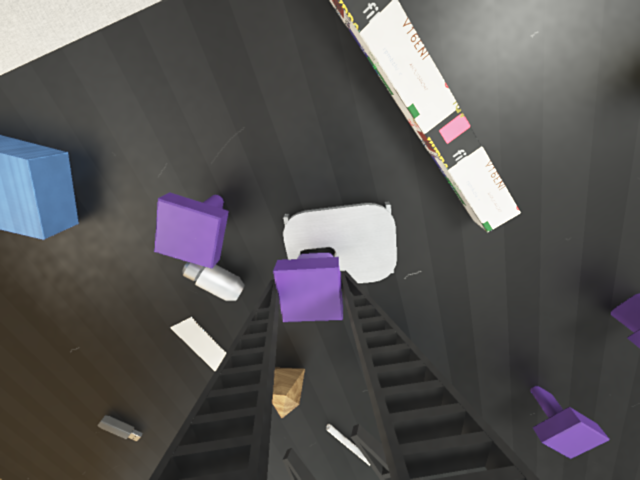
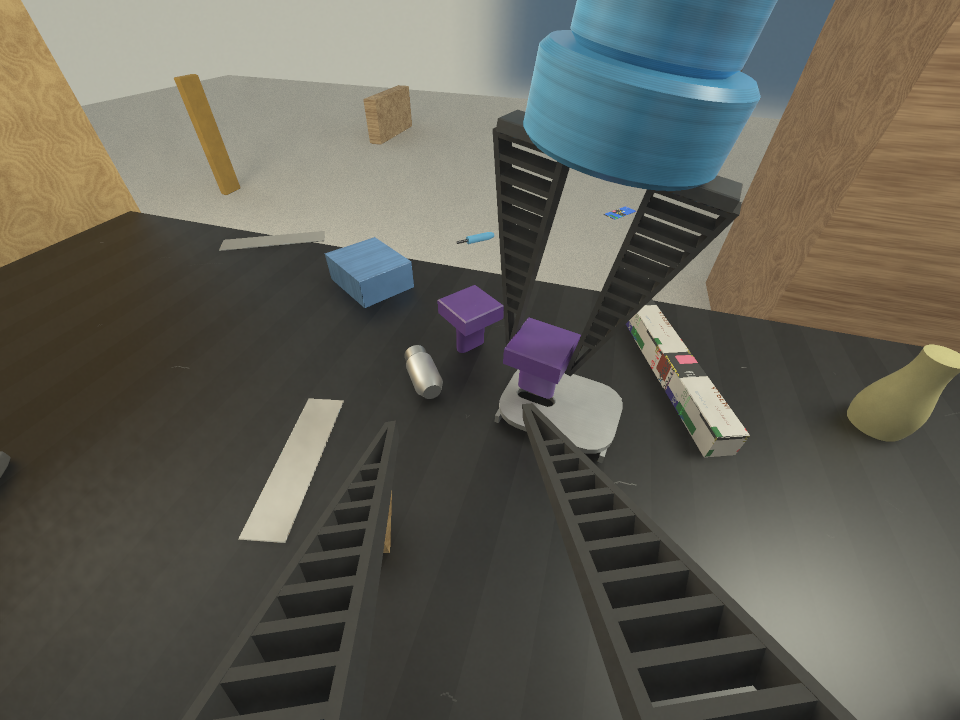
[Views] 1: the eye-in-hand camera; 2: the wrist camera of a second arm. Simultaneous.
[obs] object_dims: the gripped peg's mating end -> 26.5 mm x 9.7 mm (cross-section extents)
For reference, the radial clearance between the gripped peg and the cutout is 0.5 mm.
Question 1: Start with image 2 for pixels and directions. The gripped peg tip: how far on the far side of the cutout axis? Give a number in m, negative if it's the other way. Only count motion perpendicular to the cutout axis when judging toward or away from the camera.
+0.0006

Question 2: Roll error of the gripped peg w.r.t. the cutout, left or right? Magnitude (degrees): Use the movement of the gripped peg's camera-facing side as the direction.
left, 3.1°

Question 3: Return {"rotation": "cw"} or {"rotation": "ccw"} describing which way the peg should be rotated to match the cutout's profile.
{"rotation": "ccw"}

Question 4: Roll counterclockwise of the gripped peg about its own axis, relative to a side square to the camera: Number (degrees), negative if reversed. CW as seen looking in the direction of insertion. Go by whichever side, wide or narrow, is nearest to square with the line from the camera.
-16.4

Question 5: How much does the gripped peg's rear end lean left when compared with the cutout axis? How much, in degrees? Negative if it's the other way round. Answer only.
-0.1
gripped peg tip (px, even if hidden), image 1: (315,258)
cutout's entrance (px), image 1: (317,254)
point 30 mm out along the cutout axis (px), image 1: (314,277)
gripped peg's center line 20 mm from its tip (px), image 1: (312,273)
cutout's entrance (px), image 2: (535,396)
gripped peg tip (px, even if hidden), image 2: (535,389)
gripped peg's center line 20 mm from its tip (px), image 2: (538,369)
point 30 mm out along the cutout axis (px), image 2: (540,366)
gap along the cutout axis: 0.0061 m
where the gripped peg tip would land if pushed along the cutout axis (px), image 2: (534,395)
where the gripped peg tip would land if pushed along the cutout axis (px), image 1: (315,254)
